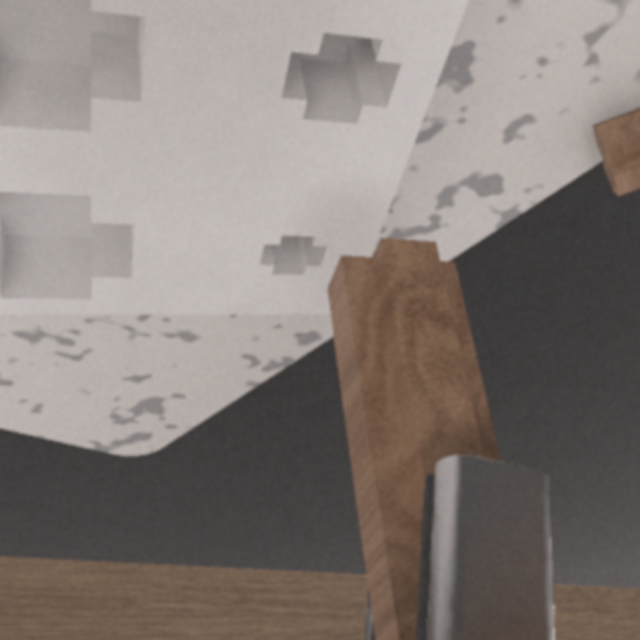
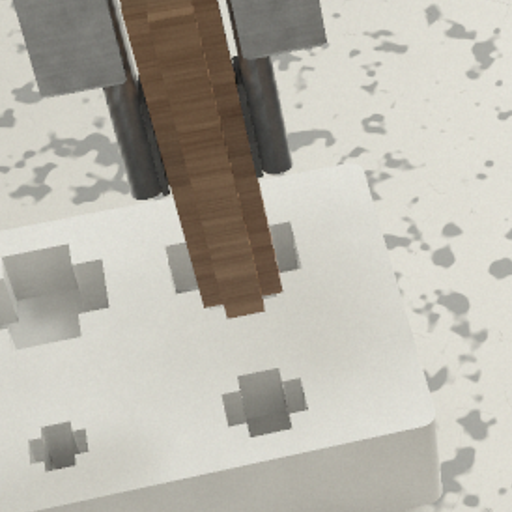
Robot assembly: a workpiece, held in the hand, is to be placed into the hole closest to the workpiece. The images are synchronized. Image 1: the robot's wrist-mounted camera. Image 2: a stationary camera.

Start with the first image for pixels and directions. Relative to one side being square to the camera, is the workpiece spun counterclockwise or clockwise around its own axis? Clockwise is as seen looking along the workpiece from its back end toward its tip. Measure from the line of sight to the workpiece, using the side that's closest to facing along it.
clockwise
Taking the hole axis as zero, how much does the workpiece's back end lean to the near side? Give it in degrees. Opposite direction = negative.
-1
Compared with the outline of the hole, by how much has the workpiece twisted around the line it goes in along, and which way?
Clockwise, 2°.
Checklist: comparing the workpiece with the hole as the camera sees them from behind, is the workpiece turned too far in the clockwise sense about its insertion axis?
Yes
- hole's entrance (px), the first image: [341, 80]
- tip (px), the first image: [390, 275]
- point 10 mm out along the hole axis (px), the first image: [350, 121]
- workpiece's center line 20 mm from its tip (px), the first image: [412, 394]
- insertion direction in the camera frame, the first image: [-0.21, -0.82, 0.54]
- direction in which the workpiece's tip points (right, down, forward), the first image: [-0.18, -0.84, 0.52]
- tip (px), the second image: [241, 286]
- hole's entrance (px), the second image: [264, 402]
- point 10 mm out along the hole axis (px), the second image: [259, 375]
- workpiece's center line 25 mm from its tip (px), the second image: [221, 205]
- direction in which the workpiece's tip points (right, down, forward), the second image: [0.06, 0.66, 0.75]
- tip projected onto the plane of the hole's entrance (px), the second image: [265, 405]
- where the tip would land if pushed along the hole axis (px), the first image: [348, 81]
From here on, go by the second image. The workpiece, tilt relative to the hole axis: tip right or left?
right
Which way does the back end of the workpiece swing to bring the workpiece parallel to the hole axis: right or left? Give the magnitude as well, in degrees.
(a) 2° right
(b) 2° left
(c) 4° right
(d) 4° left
a
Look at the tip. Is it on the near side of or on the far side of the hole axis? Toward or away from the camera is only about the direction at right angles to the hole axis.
near side
